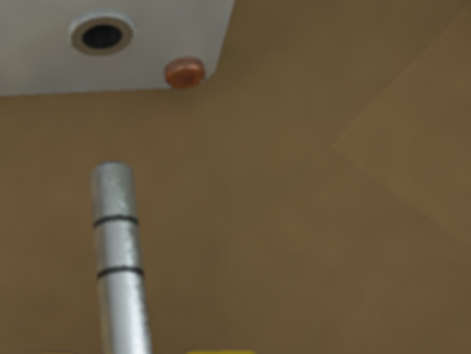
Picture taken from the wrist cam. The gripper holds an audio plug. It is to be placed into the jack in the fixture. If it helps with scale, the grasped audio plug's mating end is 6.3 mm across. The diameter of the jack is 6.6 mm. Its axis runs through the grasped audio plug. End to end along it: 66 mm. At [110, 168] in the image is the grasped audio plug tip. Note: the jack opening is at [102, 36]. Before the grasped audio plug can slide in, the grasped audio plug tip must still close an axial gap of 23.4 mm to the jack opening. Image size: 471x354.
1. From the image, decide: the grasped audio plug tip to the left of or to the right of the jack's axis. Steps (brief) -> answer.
Tip at [110, 168], jack at [102, 36]
Gap along the axis ≈ 23.4 mm
Pushed straight in, it lands at [98, 41]
Its miss has a component of 4.1 px left
Scale that way ≈ 6.26 px/mm
Offset = 4.1 / 6.26 = 0.7 mm
Answer: left
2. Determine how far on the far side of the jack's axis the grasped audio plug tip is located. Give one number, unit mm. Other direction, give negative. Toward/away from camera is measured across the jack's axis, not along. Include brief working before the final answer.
Tip at [110, 168], jack at [102, 36]
Gap along the axis ≈ 23.4 mm
Pushed straight in, it lands at [98, 41]
Its miss has a component of 4.2 px to the far side
Scale that way ≈ 3.86 px/mm
Offset = 4.2 / 3.86 = 1.1 mm
Answer: 1.1
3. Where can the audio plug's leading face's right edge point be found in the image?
[126, 167]
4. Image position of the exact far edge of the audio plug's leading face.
[111, 175]
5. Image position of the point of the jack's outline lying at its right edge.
[122, 34]
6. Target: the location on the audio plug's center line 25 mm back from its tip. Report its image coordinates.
[125, 335]
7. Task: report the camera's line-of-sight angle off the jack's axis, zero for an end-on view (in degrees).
52 degrees
